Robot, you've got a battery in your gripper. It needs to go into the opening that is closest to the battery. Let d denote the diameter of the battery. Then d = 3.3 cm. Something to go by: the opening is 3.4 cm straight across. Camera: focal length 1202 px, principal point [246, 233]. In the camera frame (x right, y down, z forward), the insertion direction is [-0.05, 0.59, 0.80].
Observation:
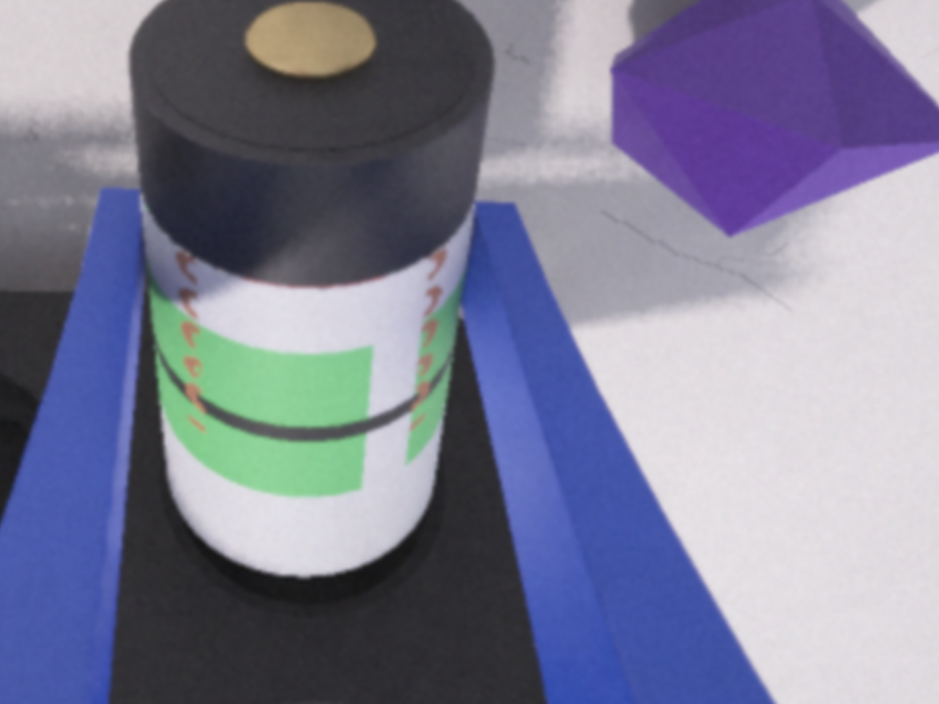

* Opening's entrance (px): [303, 474]
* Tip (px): [300, 460]
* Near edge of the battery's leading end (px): [273, 574]
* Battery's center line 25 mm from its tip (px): [303, 321]
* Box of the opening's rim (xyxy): [176, 363, 431, 599]
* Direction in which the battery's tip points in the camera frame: [0.02, 0.74, 0.68]
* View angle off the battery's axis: 37°
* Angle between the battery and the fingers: 84°
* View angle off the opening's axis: 26°
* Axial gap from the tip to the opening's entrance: 9.8 mm
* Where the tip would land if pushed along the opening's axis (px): [293, 492]
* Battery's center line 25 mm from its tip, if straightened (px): [320, 357]
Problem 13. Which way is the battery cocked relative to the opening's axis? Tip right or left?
Right
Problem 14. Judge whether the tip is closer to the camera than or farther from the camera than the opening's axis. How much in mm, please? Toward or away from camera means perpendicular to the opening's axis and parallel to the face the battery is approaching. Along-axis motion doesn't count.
2.9 mm closer
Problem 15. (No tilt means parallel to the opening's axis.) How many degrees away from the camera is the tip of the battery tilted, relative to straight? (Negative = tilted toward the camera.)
-10°
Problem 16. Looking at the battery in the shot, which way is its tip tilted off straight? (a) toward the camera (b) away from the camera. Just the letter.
a
